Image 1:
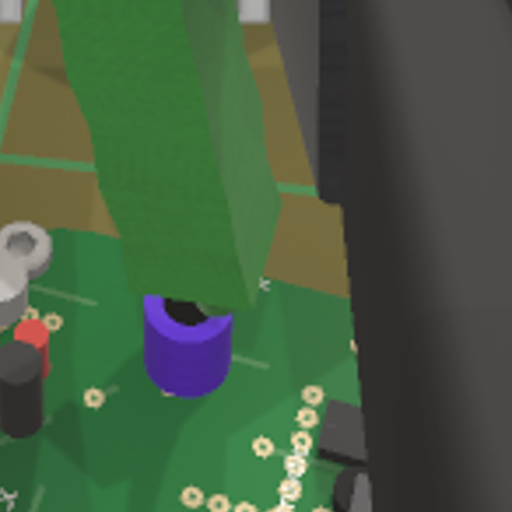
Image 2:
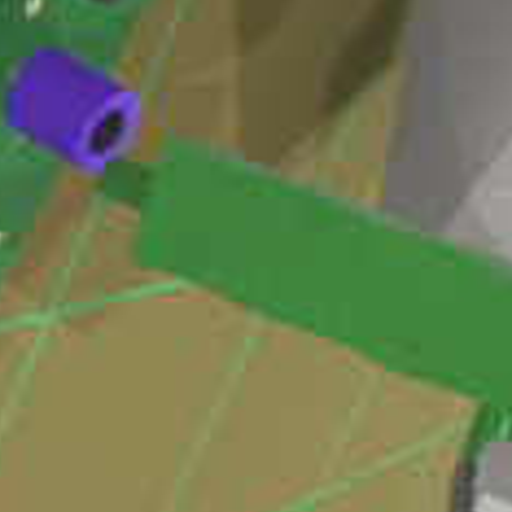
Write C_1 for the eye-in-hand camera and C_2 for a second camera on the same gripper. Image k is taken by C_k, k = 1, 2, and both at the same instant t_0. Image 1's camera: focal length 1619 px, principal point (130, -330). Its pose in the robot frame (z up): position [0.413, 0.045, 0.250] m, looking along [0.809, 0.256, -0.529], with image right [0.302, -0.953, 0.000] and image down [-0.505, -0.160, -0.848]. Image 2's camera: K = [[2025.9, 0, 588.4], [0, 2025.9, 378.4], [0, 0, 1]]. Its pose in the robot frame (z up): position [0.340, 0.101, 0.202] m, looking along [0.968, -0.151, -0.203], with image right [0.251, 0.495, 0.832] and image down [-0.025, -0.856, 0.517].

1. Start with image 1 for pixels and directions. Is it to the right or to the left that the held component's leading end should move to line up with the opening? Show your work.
Tip at (219, 298), opening at (188, 303)
Gap along the axis ≈ 2.7 mm
Pushed straight in, it lands at (218, 316)
Its miss has a component of 30.1 px to the right
Scale that way ≈ 10.4 px/mm
Offset = 30.1 / 10.4 = 2.9 mm
Answer: left
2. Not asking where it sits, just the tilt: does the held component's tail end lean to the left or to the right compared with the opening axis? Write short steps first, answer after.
Tip at (219, 298)
30 mm back along its center line: (165, 76)
If it were straight, that would be at (229, 72)
The difference has a component of 63.8 px to the left
At about 11.74 px/mm, that's 63.8 / 11.74 = 5.4 mm
Its tail end leans asin(5.4 / 30) = 10° that way, so its tip points to the right
Answer: left
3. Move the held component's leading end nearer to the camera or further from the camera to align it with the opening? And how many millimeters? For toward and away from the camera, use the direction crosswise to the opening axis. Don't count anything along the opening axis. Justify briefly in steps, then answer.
Image 1: tip at (219, 298), opening at (188, 303)
Image 2: tip at (111, 175), opening at (106, 132)
Let g be the gap along the axis, d the offset away from image 1's camera, and s the offset to the right in image 1
s ≈ 2.9 mm
In image 1 it looks 0.6 mm out along the axis: 0.6 g + 0.8 d - 0.01 s = 0.6
In image 2 it looks 2.4 mm out along the axis: 0.89 g + 0.41 d + 0.18 s = 2.4
Solving: g = 2.7 mm, d = -1.2 mm
Answer: further, 1.2 mm
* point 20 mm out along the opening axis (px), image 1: (193, 161)
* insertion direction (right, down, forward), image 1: [0.00, 0.85, 0.53]
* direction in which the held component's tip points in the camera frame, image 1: [0.18, 0.83, 0.52]
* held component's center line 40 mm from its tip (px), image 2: (491, 329)
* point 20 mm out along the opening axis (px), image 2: (279, 241)
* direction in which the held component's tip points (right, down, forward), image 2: [-0.89, -0.36, 0.28]
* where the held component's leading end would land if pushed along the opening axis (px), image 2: (88, 161)
